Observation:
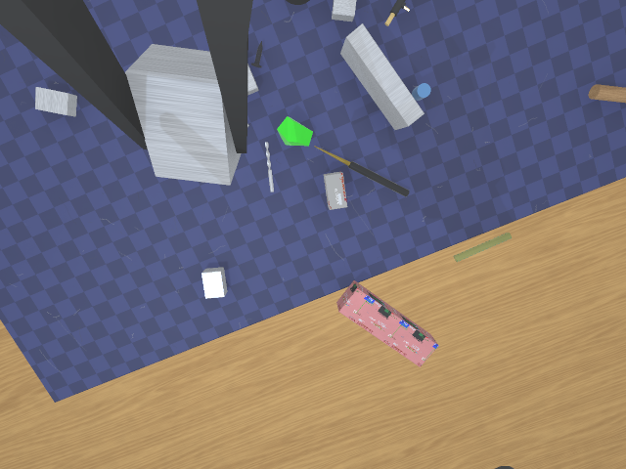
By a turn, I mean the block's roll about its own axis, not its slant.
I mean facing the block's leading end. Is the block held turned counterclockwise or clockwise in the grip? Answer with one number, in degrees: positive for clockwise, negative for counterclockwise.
-8
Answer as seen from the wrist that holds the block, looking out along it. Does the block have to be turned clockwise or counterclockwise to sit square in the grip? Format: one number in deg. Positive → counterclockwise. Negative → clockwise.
8
